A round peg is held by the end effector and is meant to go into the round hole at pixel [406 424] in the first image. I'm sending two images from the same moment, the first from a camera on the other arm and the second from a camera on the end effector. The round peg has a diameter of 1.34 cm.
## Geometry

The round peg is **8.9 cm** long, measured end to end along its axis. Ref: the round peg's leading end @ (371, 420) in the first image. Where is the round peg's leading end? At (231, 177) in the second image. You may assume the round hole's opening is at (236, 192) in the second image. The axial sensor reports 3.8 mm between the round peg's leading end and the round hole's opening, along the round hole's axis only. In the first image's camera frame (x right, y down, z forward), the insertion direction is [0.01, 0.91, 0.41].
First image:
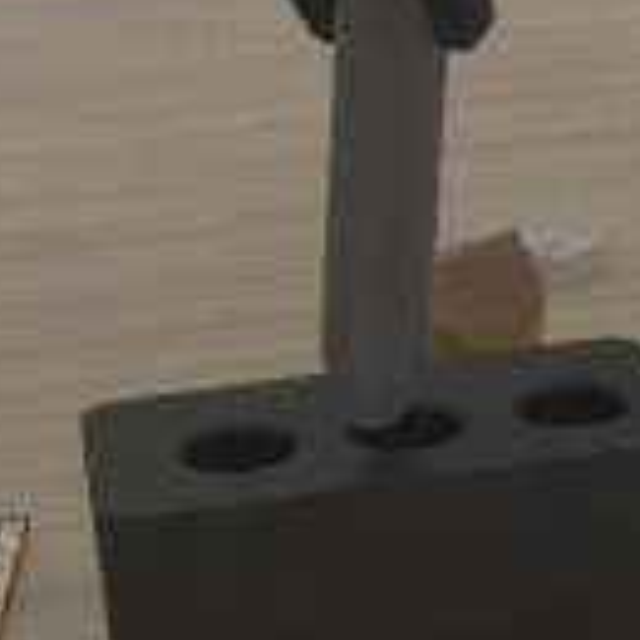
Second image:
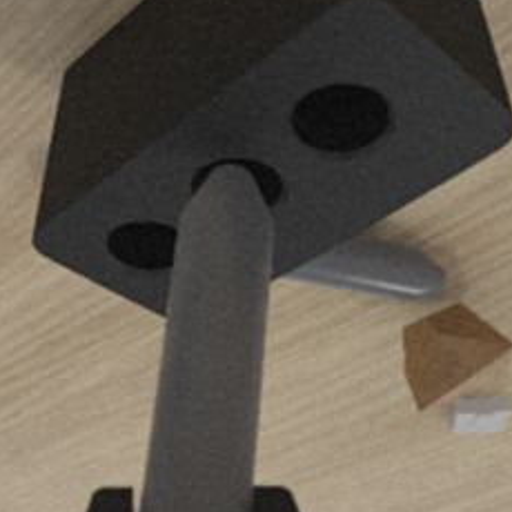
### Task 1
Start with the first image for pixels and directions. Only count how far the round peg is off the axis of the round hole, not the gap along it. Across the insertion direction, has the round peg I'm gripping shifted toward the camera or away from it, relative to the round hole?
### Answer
It has shifted toward the camera.

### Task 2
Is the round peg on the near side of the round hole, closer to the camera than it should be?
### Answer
Yes

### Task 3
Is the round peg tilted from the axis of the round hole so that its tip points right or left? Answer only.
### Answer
left
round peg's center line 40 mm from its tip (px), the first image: (388, 99)
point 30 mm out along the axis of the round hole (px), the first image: (392, 195)
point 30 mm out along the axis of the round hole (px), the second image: (234, 362)
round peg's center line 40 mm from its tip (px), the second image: (203, 439)
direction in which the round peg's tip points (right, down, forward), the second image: [0.12, -0.79, 0.61]
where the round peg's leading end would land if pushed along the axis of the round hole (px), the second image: (231, 157)
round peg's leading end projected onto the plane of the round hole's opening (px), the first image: (374, 448)

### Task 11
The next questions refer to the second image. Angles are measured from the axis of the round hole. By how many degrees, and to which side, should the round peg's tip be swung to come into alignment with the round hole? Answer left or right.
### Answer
4 degrees, left

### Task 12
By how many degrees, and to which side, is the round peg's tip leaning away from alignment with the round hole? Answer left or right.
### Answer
4 degrees, right
